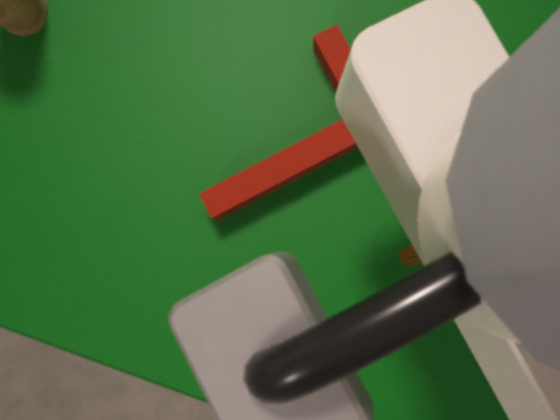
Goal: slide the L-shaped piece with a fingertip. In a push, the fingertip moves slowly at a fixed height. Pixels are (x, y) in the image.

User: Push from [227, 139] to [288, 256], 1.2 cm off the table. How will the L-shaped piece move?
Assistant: It slides, and turns counterclockwise by about 40° (seen from above).

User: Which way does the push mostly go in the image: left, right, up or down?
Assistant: down
